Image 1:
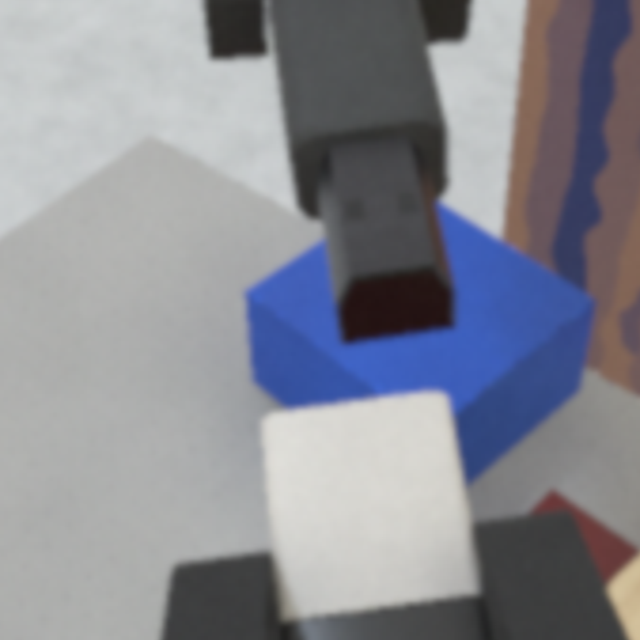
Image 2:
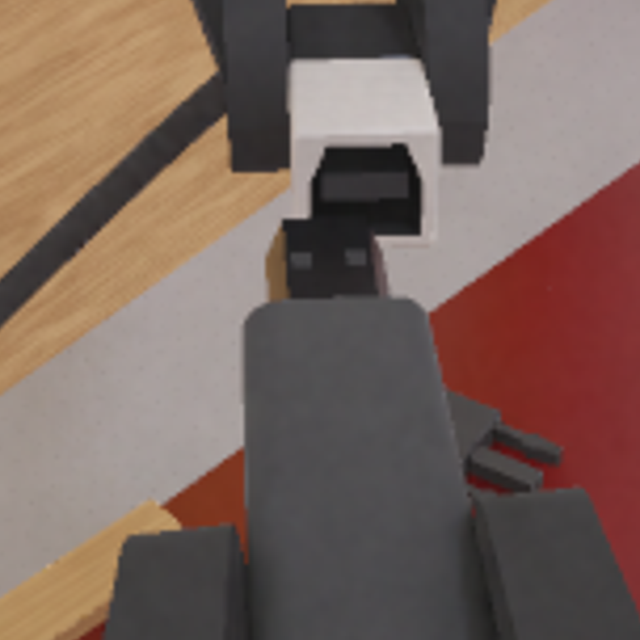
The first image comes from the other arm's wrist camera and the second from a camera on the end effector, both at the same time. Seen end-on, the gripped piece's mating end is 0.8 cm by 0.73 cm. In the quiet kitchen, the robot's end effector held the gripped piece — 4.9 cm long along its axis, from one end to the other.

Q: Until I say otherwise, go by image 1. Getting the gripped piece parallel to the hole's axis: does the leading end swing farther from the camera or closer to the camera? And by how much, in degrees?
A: 0°
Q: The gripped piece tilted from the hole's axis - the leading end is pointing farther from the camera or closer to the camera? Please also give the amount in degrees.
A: 0°
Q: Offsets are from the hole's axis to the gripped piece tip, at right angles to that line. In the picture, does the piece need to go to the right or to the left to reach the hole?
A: It needs to go to the left.
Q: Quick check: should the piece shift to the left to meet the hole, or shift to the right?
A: It should shift to the left.
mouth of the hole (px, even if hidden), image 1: [359, 443]
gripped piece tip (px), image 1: [396, 307]
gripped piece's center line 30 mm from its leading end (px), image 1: [340, 8]
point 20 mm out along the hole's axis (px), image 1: [326, 200]
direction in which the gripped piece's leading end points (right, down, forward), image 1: [0.13, 0.78, -0.61]
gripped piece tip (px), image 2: [324, 262]
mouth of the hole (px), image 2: [366, 191]
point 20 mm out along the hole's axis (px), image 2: [388, 341]
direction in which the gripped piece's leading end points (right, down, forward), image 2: [-0.08, -0.50, 0.86]
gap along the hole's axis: 10 mm
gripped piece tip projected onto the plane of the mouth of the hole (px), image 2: [318, 193]
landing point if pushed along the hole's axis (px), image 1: [417, 435]
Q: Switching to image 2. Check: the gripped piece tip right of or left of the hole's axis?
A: left
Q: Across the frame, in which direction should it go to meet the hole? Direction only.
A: right
